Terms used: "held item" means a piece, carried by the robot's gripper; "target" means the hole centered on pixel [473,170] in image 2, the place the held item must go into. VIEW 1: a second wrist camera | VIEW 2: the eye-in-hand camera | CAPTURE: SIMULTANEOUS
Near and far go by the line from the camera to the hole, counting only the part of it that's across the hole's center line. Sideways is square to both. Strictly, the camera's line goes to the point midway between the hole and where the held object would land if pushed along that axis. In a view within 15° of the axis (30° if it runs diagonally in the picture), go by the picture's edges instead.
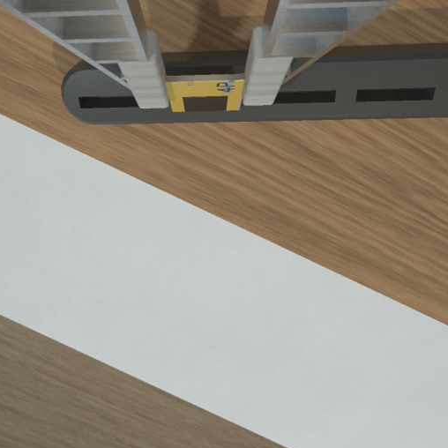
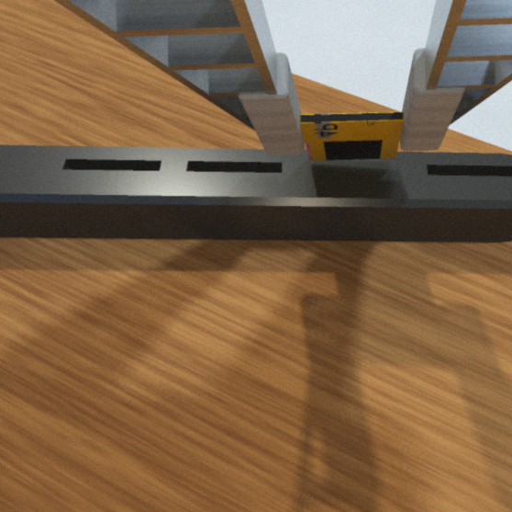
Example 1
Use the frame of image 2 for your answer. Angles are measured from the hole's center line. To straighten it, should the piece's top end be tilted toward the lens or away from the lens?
Away from the lens, 35 degrees.
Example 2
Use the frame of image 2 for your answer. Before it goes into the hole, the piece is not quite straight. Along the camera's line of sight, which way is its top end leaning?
Toward the camera
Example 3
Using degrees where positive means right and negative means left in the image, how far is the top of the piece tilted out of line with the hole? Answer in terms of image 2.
2°
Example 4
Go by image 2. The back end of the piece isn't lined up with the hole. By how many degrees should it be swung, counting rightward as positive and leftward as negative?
-2°
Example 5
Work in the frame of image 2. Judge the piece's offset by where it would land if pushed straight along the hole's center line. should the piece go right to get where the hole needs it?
yes
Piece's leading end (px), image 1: (205, 108)
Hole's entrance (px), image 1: (113, 101)
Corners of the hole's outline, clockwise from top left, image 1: (78, 96), (148, 95), (149, 106), (80, 108)
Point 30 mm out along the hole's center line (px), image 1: (93, 132)
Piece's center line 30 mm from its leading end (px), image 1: (205, 80)
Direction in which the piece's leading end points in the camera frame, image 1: [0.03, 0.02, 1.00]
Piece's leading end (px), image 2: (352, 156)
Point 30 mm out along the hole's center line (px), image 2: (499, 75)
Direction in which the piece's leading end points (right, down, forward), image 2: [0.03, 0.02, 1.00]
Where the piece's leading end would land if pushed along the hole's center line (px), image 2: (352, 162)
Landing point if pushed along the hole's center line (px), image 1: (206, 106)
